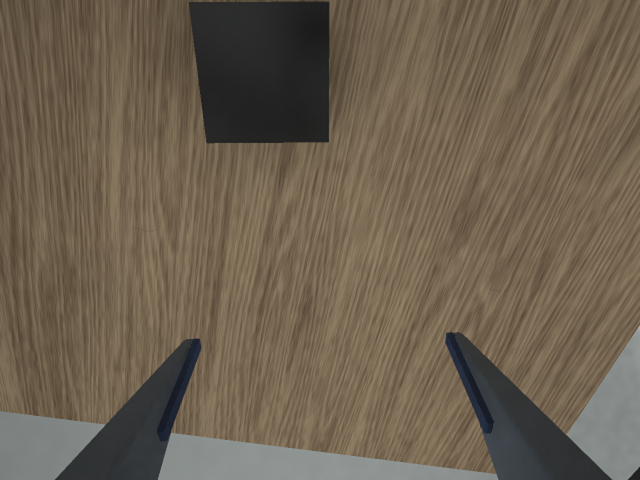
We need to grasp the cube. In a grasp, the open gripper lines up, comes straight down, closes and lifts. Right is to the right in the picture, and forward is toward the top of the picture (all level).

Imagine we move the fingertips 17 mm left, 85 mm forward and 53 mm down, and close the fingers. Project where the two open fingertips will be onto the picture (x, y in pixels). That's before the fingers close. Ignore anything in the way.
(156, 38) and (382, 32)

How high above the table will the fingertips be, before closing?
18 mm

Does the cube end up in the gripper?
Yes
